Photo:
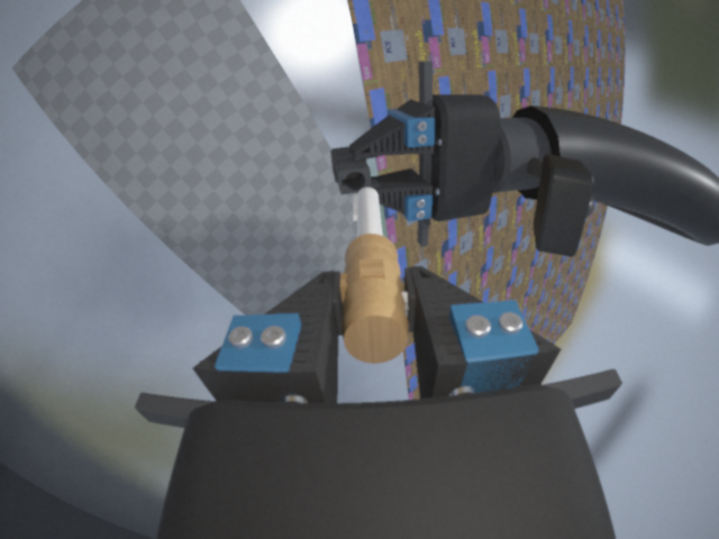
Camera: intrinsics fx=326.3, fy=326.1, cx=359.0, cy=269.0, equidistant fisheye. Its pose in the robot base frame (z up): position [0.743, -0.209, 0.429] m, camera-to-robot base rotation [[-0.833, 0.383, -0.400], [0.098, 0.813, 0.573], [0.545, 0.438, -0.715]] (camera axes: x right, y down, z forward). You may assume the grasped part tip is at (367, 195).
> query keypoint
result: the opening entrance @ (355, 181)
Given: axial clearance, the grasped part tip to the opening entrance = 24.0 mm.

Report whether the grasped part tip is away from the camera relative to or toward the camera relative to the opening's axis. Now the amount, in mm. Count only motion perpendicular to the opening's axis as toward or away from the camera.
0.5 mm toward
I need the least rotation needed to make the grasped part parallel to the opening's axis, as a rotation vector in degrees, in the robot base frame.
[1, -8, 0]
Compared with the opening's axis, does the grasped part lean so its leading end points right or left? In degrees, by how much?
8.1° right
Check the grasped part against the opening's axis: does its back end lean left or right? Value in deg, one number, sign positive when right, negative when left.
-8.1
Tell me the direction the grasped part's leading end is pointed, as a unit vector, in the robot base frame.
[-0.55, -0.06, -0.84]
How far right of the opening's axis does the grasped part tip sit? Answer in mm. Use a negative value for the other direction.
+3.4
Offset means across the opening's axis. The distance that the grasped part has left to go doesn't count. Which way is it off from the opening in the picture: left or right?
Right
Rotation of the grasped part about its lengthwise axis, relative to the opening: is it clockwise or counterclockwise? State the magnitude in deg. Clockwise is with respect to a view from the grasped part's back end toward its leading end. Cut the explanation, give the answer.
0.1° counterclockwise
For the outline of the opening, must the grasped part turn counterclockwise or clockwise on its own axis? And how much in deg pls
0.1° clockwise
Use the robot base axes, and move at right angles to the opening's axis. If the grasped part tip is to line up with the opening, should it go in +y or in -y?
+y
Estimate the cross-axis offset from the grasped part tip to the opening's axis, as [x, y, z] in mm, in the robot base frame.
[2.9, 1.3, -1.4]
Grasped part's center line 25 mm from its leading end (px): (368, 219)
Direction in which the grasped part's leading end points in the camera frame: [-0.01, -0.62, 0.78]
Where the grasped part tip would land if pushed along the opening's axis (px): (360, 178)
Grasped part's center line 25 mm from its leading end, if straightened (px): (376, 217)
